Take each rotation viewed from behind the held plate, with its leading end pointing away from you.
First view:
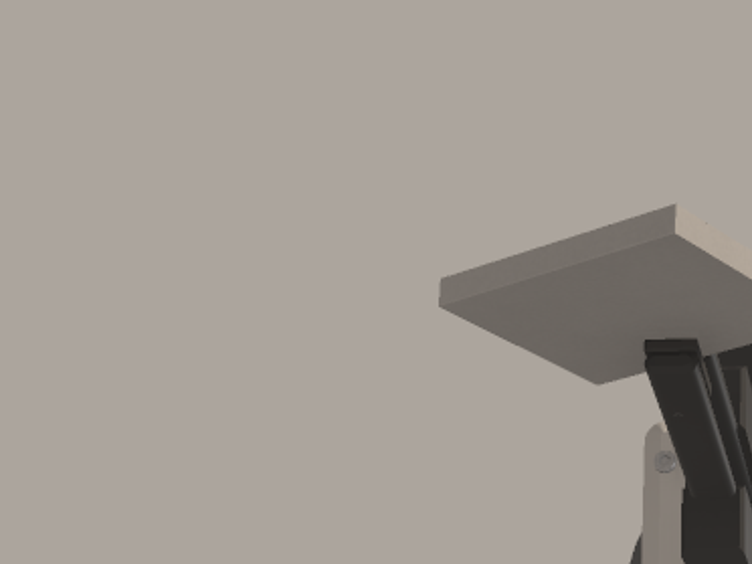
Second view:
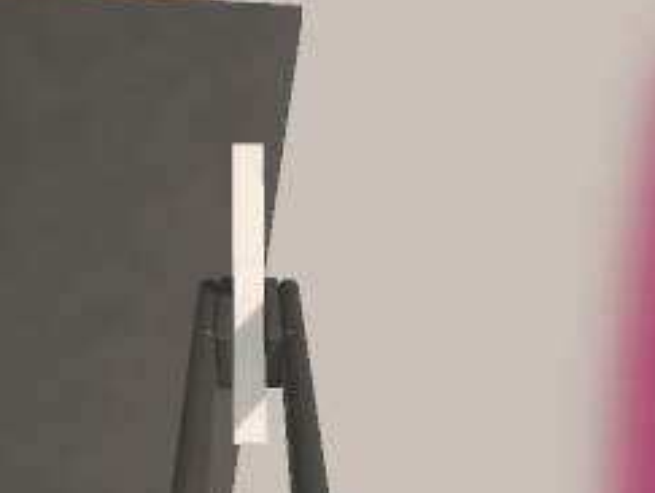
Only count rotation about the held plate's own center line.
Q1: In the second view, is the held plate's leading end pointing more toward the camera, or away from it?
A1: away
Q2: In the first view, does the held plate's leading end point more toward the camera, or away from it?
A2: toward
